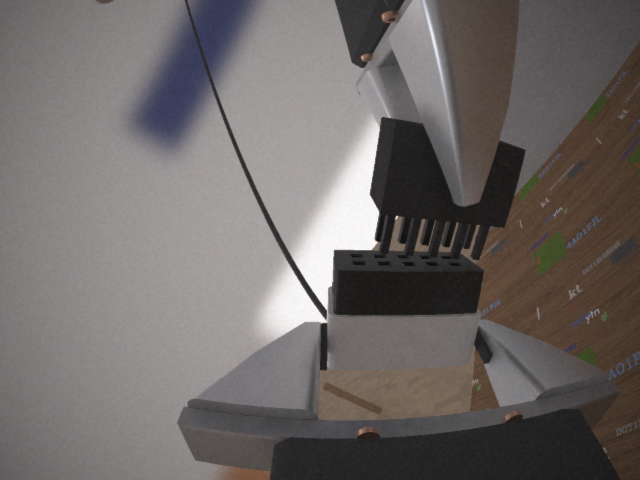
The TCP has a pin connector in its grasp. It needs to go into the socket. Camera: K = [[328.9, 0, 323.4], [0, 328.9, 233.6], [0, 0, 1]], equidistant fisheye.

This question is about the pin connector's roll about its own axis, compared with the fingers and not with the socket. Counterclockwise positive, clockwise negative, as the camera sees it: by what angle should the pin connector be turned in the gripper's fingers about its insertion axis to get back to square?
-2°
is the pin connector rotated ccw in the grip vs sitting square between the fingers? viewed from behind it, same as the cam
yes
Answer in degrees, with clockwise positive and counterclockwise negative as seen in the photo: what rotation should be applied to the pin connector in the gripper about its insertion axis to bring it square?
+2°
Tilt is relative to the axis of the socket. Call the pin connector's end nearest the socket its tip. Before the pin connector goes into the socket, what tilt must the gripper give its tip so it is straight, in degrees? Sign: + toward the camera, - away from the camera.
+10°
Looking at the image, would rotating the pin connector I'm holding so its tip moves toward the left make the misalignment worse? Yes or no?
Yes
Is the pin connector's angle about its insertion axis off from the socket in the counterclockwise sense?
Yes.
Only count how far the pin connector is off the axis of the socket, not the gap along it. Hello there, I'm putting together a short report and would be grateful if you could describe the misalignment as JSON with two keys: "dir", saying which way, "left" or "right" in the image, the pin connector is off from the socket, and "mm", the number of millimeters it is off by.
{"dir": "right", "mm": 7}
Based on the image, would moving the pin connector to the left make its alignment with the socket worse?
No
